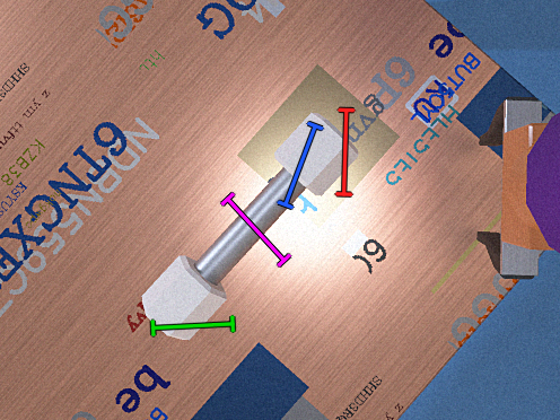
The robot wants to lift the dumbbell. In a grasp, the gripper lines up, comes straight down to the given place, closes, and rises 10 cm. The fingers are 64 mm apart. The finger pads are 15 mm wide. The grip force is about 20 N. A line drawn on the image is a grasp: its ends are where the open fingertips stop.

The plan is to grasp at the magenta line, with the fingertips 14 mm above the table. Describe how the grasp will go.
It's held firmly, and lifts cleanly.
